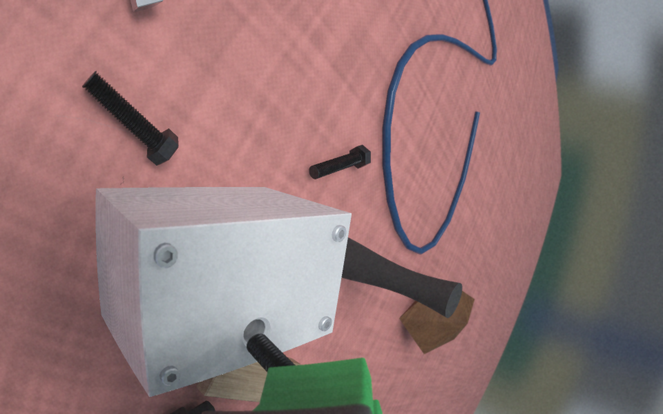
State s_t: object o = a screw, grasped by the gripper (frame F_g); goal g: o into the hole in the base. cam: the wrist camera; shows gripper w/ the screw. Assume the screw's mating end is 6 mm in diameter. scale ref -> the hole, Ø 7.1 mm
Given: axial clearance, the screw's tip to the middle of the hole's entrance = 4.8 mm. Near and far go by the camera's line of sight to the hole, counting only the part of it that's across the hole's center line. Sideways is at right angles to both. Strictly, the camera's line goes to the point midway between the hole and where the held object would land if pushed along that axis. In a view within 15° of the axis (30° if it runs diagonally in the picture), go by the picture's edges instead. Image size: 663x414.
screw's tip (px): (256, 342)
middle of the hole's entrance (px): (256, 333)
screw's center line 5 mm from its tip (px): (267, 354)
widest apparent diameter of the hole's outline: 26 px
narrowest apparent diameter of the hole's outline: 18 px
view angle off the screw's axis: 48.0°
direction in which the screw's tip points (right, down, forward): [-0.65, -0.29, 0.71]
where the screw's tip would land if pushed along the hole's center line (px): (245, 334)

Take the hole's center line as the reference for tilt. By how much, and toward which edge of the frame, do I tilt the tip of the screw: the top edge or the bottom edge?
6.9° toward the bottom edge

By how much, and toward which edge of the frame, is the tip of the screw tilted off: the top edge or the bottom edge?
6.9° toward the top edge

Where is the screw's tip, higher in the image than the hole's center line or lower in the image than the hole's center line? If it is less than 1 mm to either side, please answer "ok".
lower

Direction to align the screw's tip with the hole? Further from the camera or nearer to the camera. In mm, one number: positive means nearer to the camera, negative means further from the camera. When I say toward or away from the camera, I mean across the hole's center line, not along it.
-3.3
